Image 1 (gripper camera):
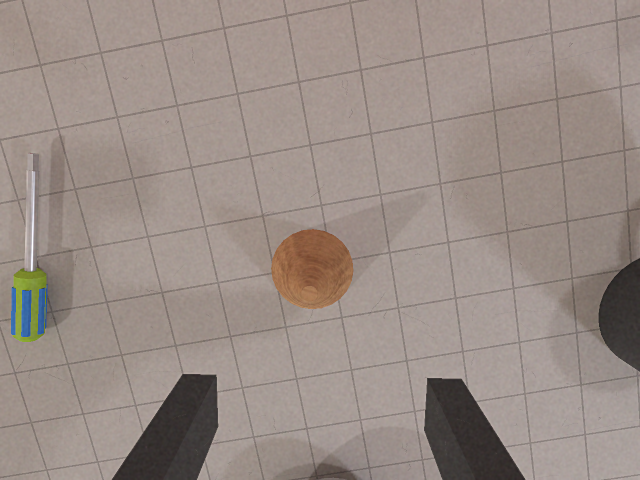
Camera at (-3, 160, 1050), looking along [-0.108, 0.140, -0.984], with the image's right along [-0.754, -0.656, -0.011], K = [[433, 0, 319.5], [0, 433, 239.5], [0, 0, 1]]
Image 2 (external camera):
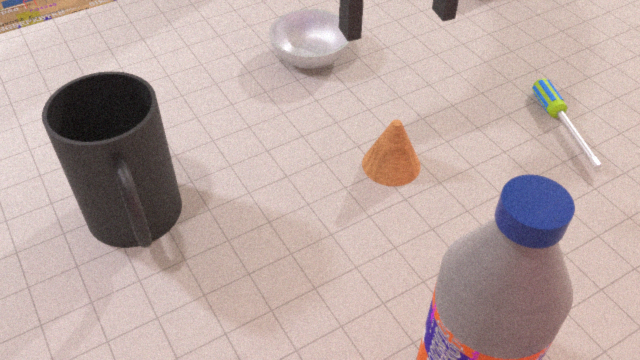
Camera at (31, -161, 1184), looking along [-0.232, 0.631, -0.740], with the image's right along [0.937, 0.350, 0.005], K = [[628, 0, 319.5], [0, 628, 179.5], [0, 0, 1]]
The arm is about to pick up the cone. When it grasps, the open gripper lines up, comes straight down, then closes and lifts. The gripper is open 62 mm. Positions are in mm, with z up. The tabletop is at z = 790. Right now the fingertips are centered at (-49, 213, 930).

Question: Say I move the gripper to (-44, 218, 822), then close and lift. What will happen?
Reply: It's held firmly, and lifts cleanly.
